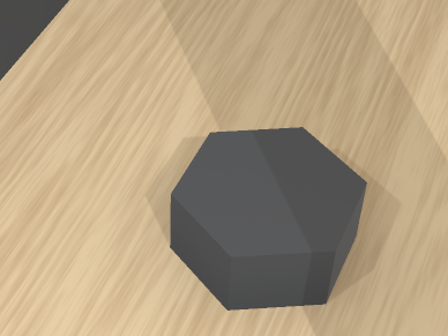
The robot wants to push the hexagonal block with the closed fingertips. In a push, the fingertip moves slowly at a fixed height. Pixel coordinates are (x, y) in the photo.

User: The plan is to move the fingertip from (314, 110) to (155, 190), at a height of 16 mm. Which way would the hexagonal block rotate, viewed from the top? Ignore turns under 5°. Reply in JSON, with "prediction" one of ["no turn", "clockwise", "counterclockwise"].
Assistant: {"prediction": "counterclockwise"}
